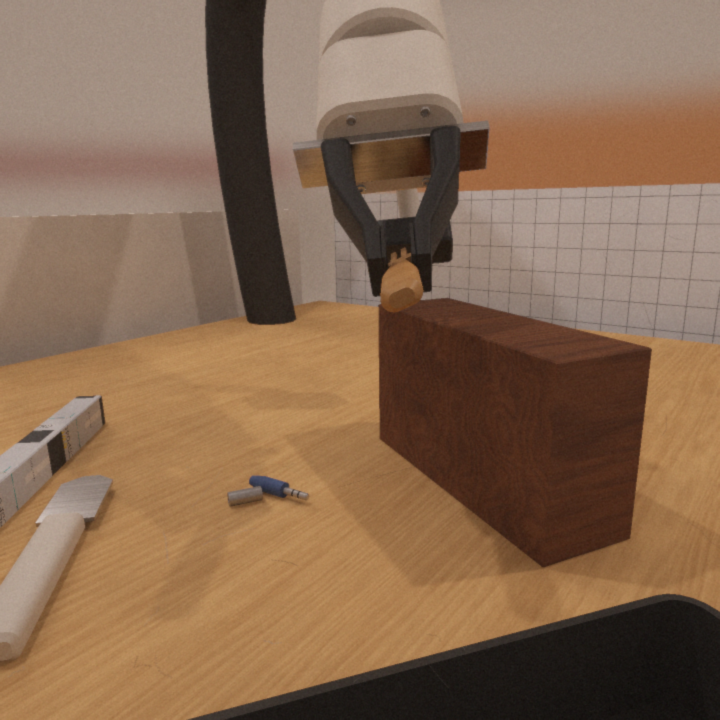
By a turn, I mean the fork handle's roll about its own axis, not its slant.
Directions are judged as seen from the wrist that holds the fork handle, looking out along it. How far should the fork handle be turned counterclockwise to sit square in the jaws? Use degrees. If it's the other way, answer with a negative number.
20
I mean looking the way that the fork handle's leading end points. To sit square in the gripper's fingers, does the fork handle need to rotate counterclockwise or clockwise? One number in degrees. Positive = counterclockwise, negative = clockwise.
20
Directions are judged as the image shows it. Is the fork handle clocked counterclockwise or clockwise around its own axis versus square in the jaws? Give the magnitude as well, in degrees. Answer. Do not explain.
counterclockwise, 20 degrees
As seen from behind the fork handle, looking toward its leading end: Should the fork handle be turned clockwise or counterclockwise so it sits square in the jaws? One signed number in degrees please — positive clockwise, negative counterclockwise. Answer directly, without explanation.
-20
